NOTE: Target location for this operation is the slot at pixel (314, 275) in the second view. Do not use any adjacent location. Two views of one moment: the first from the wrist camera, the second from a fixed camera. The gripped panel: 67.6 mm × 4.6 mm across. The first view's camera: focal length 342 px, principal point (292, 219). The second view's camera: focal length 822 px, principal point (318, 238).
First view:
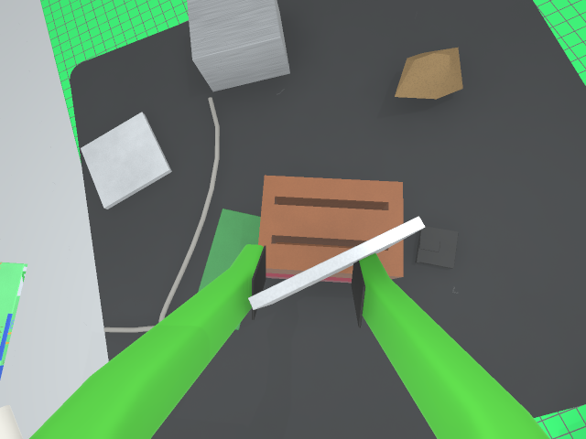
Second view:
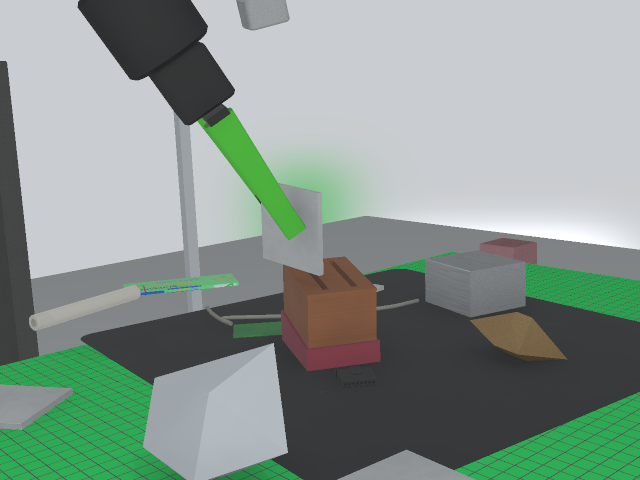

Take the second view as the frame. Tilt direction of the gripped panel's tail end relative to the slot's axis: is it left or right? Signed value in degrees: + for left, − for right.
0.6
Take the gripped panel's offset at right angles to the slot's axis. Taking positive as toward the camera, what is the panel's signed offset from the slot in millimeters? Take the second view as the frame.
+3 mm
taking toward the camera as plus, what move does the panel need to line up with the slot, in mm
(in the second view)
-3 mm
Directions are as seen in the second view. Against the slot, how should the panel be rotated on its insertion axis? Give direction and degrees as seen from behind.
Clockwise 29.0°
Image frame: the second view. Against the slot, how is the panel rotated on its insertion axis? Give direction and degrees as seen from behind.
Anticlockwise 29.0°
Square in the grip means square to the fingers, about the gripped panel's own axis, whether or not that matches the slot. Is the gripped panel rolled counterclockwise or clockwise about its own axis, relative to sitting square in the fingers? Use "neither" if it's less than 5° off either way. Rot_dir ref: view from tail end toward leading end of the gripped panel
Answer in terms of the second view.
Counterclockwise
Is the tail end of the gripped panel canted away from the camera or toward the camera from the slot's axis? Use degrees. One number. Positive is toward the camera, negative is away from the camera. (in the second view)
0.2
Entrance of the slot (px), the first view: (329, 242)
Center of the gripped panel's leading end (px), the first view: (327, 272)
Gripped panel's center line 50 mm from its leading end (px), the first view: (334, 265)
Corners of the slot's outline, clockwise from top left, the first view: (271, 235), (388, 241), (388, 250), (271, 243)
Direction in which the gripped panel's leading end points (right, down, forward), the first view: [0.04, 0.21, 0.98]
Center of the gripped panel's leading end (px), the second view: (292, 266)
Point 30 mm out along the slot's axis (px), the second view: (313, 241)
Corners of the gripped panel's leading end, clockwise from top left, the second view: (263, 258), (267, 256), (323, 274), (319, 276)
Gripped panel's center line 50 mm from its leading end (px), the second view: (290, 207)
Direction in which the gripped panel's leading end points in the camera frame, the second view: [0.02, 0.96, 0.29]
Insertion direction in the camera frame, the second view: [0.01, 0.96, 0.29]
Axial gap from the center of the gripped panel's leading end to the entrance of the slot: 0.010 m
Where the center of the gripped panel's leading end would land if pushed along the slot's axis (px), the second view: (292, 277)
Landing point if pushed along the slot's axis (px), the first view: (326, 274)
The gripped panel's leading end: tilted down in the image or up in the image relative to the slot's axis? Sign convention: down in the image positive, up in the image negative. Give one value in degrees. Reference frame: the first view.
-0.6
